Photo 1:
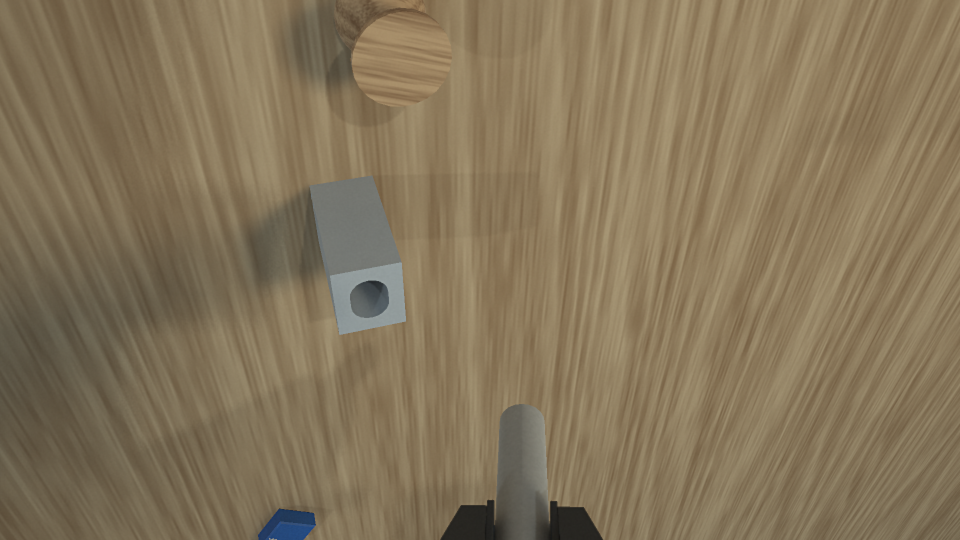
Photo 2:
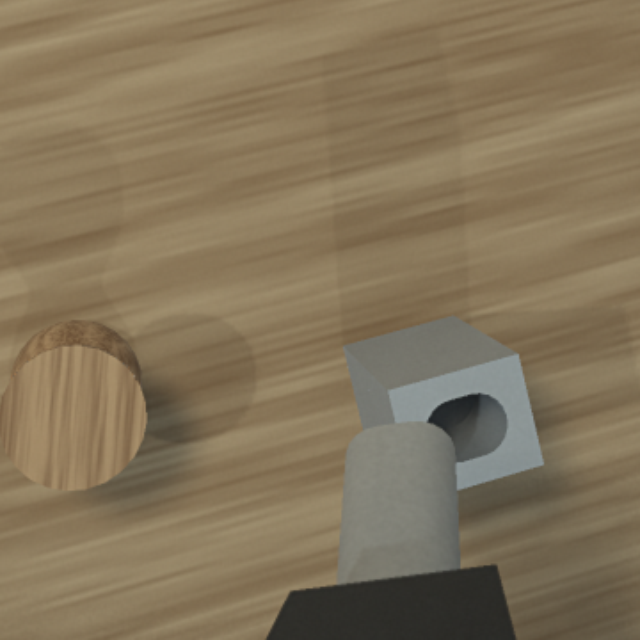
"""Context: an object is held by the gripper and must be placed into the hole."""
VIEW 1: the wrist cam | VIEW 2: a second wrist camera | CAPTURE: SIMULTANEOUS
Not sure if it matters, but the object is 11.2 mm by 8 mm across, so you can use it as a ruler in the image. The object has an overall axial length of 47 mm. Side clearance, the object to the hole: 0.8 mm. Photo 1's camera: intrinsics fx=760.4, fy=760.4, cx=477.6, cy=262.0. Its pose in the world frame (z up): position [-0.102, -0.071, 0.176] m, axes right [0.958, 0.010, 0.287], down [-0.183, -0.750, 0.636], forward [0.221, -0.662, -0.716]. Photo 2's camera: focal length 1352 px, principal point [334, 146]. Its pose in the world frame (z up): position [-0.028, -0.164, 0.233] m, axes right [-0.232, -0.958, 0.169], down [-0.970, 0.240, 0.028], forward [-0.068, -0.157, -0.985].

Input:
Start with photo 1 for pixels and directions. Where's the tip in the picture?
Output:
[522, 429]
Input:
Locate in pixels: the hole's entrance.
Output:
[369, 299]
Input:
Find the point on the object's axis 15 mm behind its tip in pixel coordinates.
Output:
[522, 486]
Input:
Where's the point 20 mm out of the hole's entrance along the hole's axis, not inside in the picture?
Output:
[385, 357]
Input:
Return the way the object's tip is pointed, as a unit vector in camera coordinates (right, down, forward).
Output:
[0.05, -0.41, 0.91]
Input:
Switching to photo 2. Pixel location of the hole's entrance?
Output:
[466, 428]
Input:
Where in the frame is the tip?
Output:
[400, 456]
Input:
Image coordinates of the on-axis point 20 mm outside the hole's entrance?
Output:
[506, 462]
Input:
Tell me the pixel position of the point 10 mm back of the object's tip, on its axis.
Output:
[399, 521]
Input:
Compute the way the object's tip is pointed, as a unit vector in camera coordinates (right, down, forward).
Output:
[0.05, -0.41, 0.91]
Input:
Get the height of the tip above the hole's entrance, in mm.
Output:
62 mm
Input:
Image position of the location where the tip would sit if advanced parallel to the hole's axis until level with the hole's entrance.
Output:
[309, 349]
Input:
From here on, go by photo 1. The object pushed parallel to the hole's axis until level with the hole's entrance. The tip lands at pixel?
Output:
[436, 223]
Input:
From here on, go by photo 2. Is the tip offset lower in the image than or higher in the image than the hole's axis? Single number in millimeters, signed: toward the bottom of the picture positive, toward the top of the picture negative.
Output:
-13
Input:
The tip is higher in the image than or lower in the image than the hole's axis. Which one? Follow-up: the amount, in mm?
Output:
Higher, 13 mm
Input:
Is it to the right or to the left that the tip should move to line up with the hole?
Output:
Right
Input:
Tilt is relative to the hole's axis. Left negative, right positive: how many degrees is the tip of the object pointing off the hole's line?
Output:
12°
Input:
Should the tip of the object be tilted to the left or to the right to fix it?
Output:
The tip should be tilted to the left.
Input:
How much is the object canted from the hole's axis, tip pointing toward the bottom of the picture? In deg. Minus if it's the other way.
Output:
-23
